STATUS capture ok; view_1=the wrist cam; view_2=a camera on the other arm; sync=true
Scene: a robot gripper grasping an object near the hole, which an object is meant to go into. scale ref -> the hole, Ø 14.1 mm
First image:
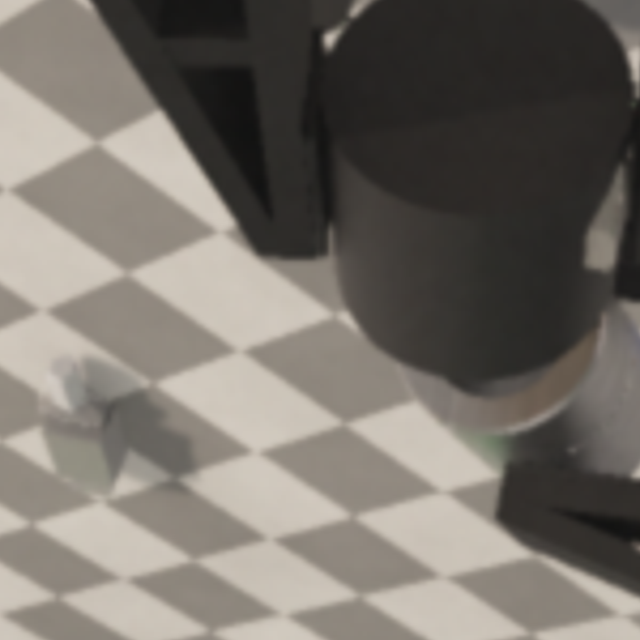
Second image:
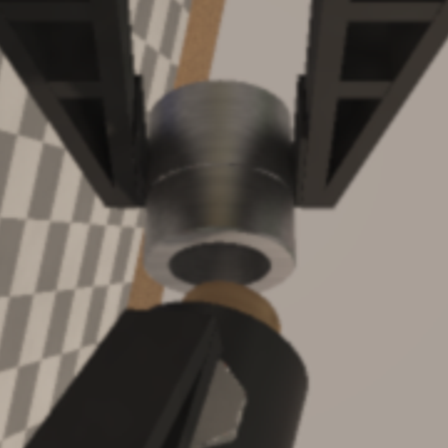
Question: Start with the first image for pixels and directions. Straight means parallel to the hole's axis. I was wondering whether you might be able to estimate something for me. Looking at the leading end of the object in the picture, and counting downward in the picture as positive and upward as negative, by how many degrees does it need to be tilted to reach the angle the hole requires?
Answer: -11°

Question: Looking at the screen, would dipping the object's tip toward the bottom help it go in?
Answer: No

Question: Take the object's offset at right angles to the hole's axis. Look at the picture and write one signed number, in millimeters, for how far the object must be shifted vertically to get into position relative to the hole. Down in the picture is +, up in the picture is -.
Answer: -1.6 mm

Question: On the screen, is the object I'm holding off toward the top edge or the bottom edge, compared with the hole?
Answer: bottom

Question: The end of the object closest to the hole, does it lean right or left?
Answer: It leans left.

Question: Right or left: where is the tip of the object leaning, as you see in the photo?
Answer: left
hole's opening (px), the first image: [498, 326]
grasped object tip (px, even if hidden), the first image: [474, 313]
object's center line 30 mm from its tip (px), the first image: [477, 109]
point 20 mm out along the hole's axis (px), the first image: [424, 246]
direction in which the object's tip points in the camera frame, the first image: [-0.01, 0.59, 0.81]
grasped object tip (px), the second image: [231, 316]
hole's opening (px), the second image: [219, 266]
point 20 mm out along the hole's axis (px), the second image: [219, 406]
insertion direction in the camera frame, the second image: [0.01, -0.84, 0.54]
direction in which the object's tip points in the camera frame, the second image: [0.26, -0.63, 0.73]
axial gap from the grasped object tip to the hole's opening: 7.7 mm
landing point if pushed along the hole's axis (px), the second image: [230, 263]
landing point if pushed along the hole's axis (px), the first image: [501, 342]
